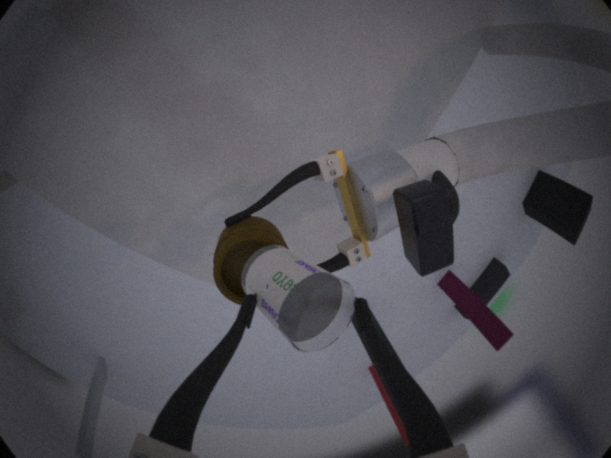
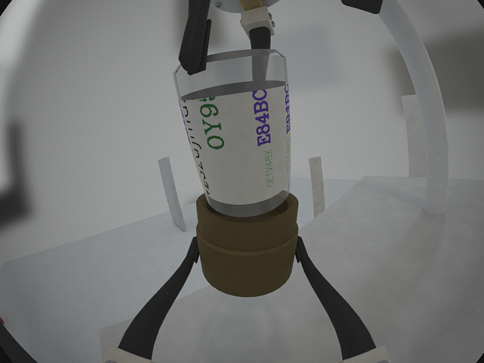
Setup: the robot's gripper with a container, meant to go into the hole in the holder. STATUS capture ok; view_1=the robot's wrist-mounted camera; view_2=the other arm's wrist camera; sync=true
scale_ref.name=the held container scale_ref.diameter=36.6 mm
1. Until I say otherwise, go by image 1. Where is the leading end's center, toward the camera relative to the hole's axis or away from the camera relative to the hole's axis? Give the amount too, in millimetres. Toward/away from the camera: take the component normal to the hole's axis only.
toward, 2.8 mm
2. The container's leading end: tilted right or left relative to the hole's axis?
left
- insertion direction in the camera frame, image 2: [0.00, 0.97, 0.26]
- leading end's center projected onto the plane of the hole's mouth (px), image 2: [247, 206]
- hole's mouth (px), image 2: [247, 198]
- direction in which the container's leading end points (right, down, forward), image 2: [0.12, 0.81, 0.57]
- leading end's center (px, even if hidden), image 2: [247, 189]
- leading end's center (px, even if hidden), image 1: [268, 273]
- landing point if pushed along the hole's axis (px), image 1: [267, 267]
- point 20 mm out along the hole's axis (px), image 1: [255, 290]
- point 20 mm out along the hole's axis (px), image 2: [247, 159]
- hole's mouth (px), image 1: [253, 273]
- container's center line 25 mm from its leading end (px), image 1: [291, 292]
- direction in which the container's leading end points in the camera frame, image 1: [-0.60, -0.23, 0.77]
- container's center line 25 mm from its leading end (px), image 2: [240, 135]
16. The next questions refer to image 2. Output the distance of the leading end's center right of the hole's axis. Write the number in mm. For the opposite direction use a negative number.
+0.3
